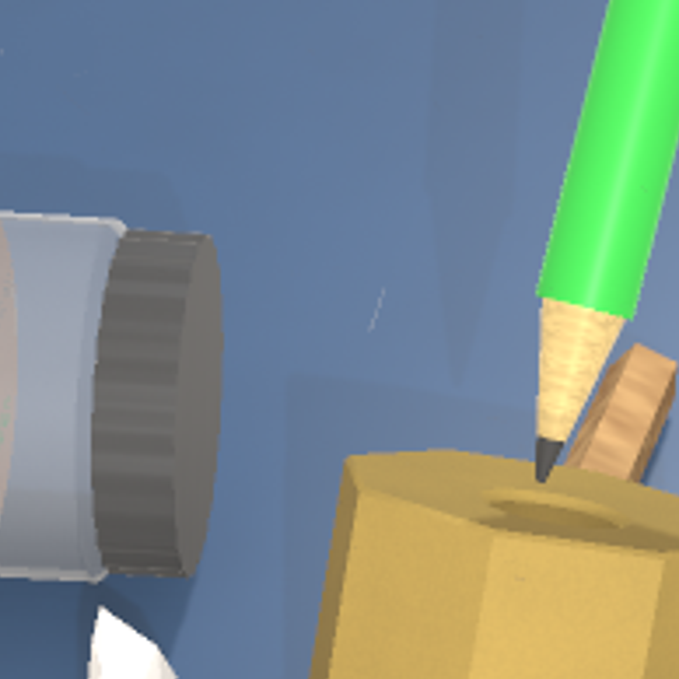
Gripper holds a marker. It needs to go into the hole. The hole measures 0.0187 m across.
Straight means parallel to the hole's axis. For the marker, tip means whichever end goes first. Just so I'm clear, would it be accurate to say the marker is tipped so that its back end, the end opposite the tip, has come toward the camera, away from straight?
No
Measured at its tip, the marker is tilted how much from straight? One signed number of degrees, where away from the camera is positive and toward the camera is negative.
-7°
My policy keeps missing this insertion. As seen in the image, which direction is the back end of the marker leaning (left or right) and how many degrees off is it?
Right, 4 degrees
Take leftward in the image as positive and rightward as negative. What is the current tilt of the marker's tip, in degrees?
4°
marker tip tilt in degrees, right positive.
-4
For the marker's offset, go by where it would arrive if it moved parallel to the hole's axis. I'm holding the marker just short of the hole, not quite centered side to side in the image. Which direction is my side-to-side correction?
Rightward.
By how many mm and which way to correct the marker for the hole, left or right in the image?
2.6 mm right
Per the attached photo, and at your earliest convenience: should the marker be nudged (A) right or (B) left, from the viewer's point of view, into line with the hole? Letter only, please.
A
